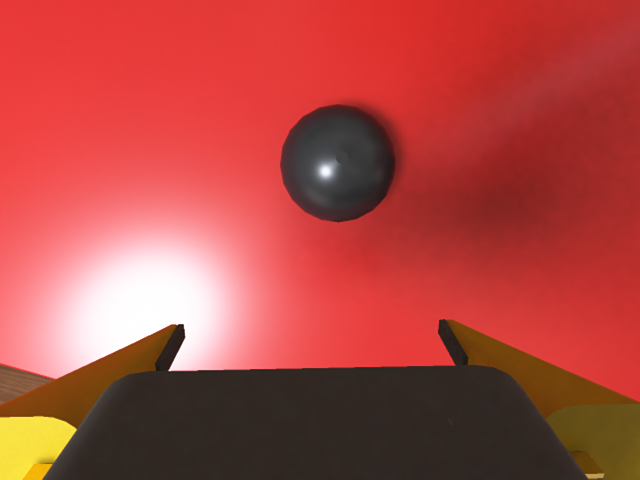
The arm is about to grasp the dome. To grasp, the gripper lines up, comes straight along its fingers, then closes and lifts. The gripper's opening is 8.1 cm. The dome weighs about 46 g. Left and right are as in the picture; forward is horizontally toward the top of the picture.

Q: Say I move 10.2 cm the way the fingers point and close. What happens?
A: The fingers miss it, and close on air.
